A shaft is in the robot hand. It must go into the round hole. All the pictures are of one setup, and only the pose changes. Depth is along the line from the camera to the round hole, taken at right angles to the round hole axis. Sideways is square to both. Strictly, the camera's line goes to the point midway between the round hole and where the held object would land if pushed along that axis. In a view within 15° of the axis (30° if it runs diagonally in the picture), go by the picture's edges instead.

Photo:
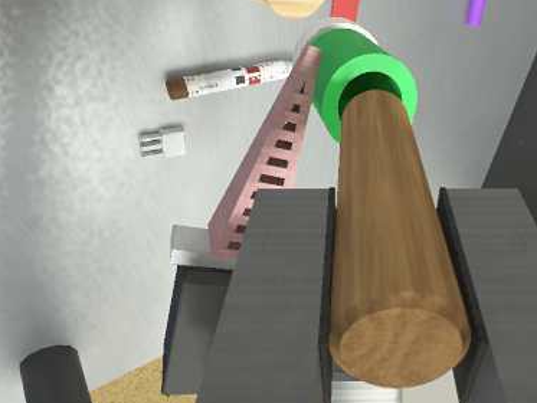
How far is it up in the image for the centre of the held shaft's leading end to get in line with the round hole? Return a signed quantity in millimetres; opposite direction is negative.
2.3

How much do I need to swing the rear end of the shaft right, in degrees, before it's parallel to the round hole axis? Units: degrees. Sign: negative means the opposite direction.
15

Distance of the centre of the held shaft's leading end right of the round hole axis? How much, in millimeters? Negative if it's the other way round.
-0.6
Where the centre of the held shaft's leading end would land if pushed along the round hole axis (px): x=368, y=113

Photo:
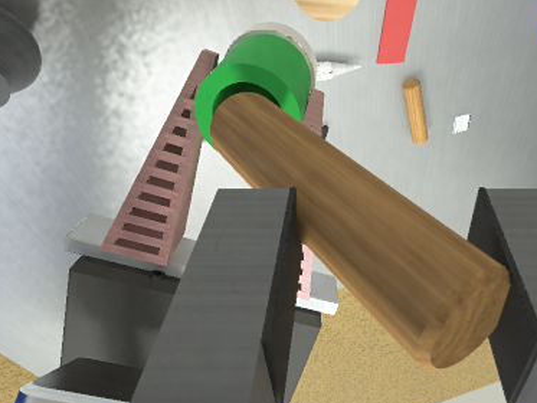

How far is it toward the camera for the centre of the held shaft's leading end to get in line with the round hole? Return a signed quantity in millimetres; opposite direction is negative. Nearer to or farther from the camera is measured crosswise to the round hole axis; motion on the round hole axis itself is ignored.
0.0

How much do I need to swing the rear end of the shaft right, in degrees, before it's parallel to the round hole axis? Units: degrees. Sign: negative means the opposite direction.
-30

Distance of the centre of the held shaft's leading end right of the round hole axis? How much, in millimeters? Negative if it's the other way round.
0.0
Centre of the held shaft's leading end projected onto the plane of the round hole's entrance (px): x=248, y=118

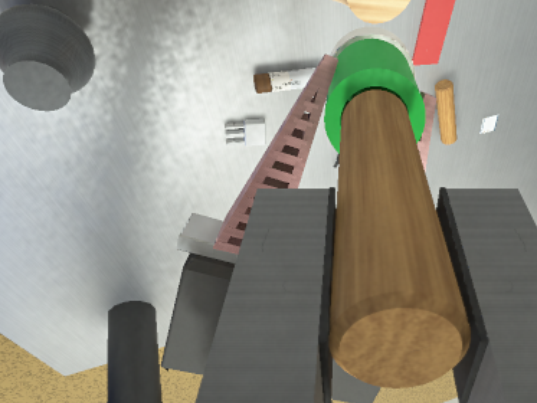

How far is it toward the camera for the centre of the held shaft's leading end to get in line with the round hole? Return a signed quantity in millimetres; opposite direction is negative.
0.0

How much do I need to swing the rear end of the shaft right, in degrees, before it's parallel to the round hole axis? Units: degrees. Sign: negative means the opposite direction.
0

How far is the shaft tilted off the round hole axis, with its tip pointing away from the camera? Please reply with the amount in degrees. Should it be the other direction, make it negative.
0

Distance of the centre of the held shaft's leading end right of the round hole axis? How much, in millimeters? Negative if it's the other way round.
0.0
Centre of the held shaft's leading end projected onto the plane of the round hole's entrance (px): x=374, y=121
